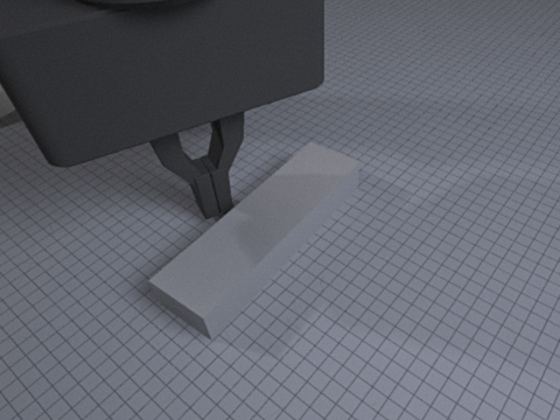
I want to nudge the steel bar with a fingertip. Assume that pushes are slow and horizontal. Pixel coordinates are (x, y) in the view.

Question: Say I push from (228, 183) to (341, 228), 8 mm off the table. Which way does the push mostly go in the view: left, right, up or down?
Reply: right

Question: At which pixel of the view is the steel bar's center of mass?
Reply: (268, 227)

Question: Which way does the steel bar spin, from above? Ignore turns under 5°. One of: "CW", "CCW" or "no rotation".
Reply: CW
